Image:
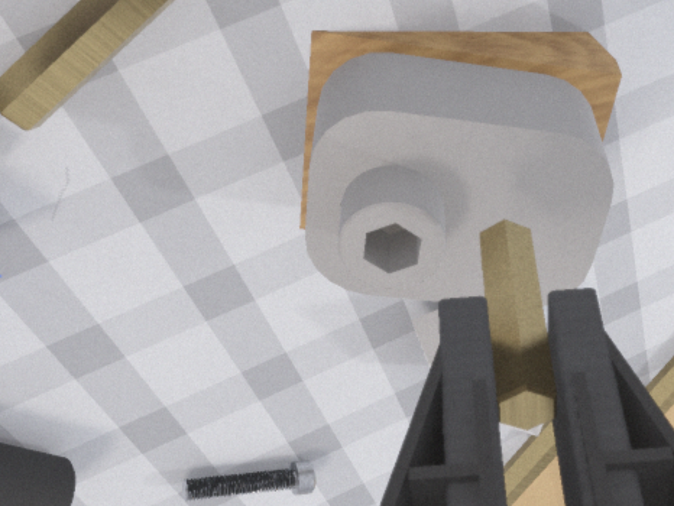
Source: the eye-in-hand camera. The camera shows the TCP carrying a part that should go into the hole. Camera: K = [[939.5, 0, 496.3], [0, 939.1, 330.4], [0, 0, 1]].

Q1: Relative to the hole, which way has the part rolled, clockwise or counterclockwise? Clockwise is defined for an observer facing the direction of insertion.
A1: Counterclockwise
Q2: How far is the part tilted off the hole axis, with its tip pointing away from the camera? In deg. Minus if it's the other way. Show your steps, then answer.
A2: Tip at (505, 240)
30 mm back along its center line: (524, 391)
If it were straight, that would be at (525, 382)
The difference has a component of 9.2 px away from the camera
At about 5.71 px/mm, that's 9.2 / 5.71 = 1.6 mm
Its back end leans asin(1.6 / 30) = 3° that way, so its tip points towards the camera
Answer: -3
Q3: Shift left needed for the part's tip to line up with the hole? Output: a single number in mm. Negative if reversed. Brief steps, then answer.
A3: Tip at (505, 240), hole at (392, 248)
Gap along the axis ≈ 3.3 mm
Pushed straight in, it lands at (503, 227)
Its miss has a component of 112.0 px right
Scale that way ≈ 6.65 px/mm
Offset = 112.0 / 6.65 = 16.8 mm
Answer: 16.8
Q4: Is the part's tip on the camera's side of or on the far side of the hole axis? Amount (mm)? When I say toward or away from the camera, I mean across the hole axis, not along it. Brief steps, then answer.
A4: Tip at (505, 240), hole at (392, 248)
Gap along the axis ≈ 3.3 mm
Pushed straight in, it lands at (503, 227)
Its miss has a component of 15.3 px towards the camera
Scale that way ≈ 5.42 px/mm
Offset = 15.3 / 5.42 = 2.8 mm
Answer: Camera's side, 2.8 mm
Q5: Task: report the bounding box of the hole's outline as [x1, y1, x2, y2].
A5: [363, 224, 421, 272]
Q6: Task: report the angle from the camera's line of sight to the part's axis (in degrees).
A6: 39°
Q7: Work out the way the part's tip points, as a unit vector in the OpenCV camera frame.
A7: [-0.07, -0.70, 0.71]
